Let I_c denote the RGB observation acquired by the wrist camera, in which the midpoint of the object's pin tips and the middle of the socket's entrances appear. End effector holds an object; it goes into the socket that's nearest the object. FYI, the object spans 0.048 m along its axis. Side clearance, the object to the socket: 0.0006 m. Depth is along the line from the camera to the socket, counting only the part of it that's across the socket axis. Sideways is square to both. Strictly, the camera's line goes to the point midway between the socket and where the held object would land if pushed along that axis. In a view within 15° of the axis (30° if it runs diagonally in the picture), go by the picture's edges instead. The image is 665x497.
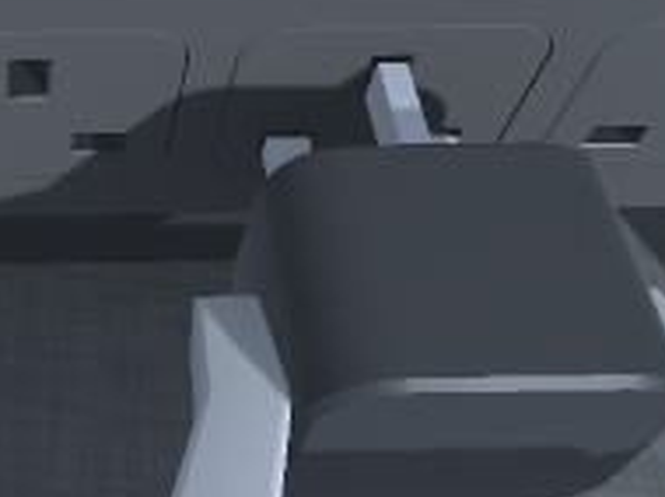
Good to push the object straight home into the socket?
Yes. It's lined up and straight, so push it straight in.
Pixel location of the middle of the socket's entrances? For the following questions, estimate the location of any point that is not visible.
(372, 105)
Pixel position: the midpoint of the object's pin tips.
(372, 106)
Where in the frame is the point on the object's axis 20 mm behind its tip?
(407, 233)
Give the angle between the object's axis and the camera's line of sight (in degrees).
59
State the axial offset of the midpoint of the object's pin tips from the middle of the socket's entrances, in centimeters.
0.02
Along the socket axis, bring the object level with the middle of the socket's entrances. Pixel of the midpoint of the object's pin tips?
(371, 105)
